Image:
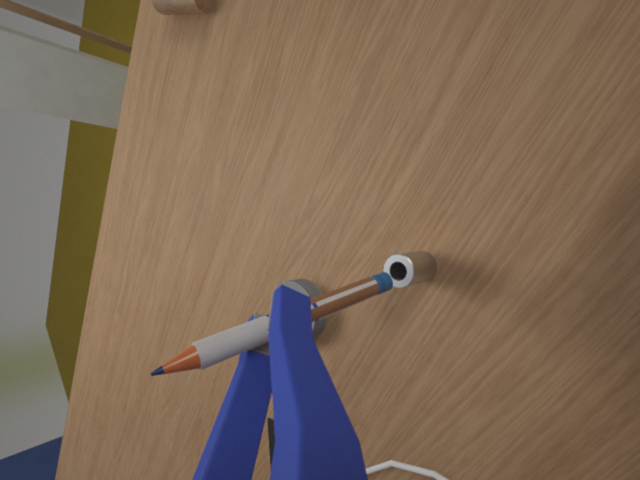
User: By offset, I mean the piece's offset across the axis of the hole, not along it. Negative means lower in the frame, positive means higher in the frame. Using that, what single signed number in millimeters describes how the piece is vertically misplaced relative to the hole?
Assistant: -3 mm
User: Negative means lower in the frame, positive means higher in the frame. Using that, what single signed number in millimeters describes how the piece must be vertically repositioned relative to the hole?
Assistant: +3 mm
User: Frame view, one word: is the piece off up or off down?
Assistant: down
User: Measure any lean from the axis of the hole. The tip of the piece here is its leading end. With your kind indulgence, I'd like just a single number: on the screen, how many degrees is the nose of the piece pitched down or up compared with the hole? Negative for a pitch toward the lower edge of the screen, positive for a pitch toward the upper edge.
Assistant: +6°
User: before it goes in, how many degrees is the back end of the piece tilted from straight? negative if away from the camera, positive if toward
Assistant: -15°
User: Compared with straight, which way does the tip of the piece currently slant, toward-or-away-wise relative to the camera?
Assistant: Toward the camera
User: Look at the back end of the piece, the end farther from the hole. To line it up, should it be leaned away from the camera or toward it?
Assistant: Toward it
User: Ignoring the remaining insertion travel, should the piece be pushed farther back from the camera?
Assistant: Yes.
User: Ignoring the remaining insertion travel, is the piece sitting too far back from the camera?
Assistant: No.
